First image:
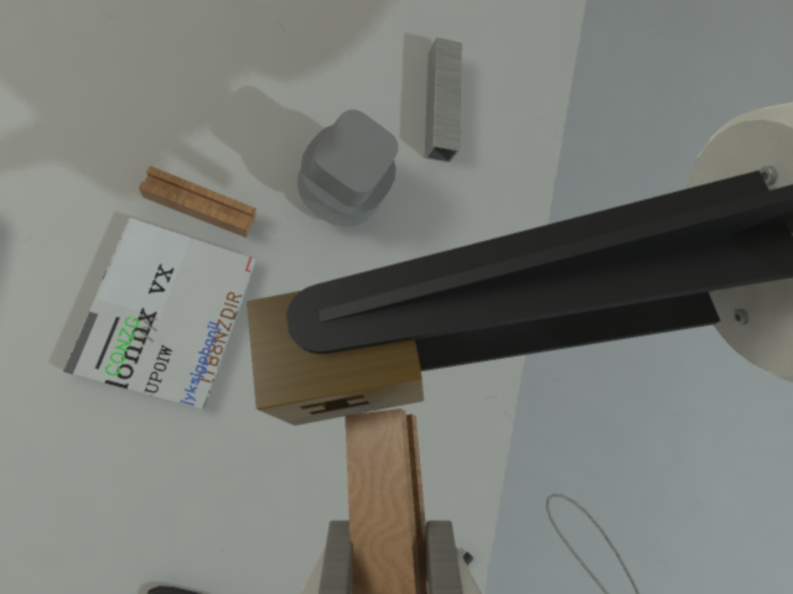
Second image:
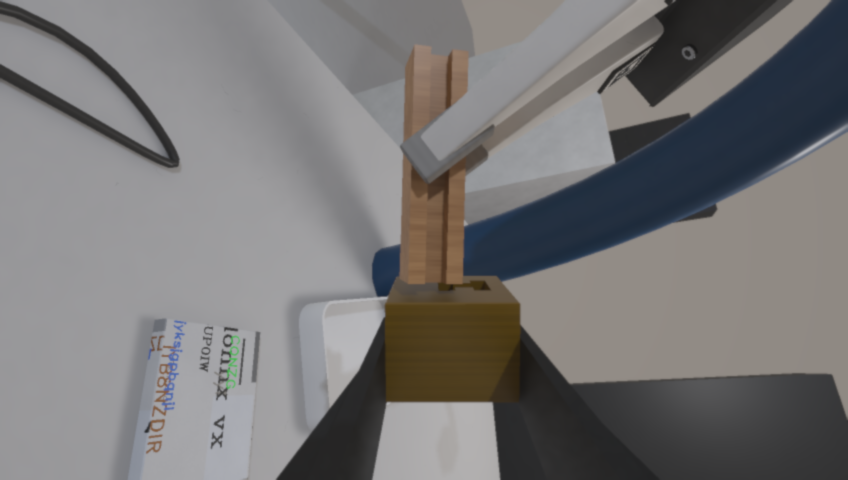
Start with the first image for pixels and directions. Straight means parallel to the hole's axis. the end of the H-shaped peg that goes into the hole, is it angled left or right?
right
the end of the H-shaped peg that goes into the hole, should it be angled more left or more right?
left
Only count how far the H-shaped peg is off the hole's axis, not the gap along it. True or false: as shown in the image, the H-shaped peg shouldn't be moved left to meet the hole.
False
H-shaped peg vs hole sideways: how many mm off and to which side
11.5 mm, right
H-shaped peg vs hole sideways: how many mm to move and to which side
11.5 mm, left
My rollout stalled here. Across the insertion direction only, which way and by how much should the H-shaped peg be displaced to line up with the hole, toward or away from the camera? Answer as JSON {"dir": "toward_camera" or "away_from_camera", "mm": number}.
{"dir": "toward_camera", "mm": 9.5}
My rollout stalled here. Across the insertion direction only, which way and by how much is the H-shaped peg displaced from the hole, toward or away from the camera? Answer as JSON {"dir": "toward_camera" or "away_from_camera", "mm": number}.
{"dir": "away_from_camera", "mm": 9.5}
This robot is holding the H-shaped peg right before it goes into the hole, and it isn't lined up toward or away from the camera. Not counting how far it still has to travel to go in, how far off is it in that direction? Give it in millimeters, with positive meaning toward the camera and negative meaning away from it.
-9.5 mm
